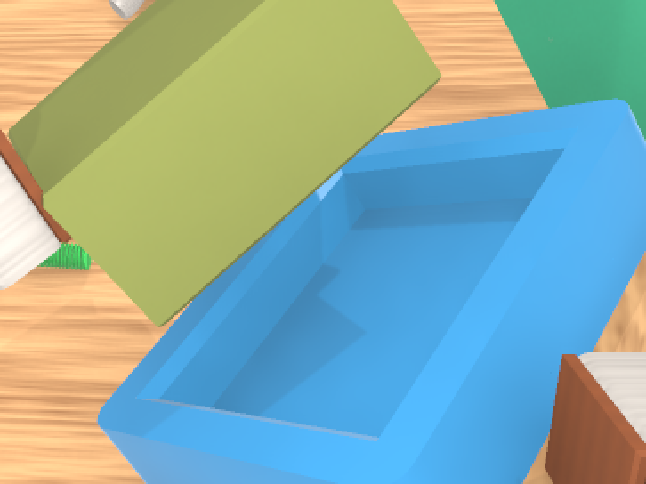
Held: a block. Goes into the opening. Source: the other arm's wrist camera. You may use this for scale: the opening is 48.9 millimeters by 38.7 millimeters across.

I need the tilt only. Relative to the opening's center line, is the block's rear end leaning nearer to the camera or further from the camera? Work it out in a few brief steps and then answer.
If it were straight, the block would be seen about 69° from end-on
It's seen about 65° from end-on
Its rear end leans 69 - 65 = 4° nearer to the camera, so its leading end points further from the camera
Final answer: Nearer

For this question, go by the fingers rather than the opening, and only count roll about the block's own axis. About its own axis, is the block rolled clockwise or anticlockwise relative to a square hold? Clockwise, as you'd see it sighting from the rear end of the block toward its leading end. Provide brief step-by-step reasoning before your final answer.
Across its leading end, its midline runs from [132, 274] to [372, 61]
Square in the fingers, that would run from [146, 285] to [351, 59]
So it's rolled about 14° clockwise
Final answer: Clockwise

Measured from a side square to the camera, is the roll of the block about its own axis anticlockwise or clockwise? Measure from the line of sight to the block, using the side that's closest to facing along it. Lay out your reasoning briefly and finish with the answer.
Across its leading end, its midline runs from [132, 274] to [372, 61]
Square to the camera, that would run from [129, 267] to [380, 65]
So it's rolled about 6° anticlockwise
Final answer: Anticlockwise

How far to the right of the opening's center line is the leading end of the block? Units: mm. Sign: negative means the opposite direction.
-3.8

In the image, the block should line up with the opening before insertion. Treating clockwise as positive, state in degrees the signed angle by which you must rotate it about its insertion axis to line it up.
-29°

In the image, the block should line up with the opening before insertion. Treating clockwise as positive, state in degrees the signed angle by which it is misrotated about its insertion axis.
+29°

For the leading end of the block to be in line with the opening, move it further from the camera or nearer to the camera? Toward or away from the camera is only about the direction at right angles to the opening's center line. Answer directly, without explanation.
Nearer

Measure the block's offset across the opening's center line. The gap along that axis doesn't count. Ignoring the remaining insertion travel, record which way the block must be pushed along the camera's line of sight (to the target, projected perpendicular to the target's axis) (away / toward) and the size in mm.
Toward, 11.3 mm

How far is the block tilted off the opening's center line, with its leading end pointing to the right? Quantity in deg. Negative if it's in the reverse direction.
5

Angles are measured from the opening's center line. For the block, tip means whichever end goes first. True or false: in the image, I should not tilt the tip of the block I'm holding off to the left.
False
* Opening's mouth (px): [351, 266]
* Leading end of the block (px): [253, 167]
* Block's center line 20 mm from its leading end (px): [164, 58]
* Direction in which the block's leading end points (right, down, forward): [0.60, 0.70, 0.39]
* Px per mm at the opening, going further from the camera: 3.8
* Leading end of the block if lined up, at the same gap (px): [295, 179]
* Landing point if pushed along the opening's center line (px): [305, 248]
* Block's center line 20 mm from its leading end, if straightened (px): [174, 47]
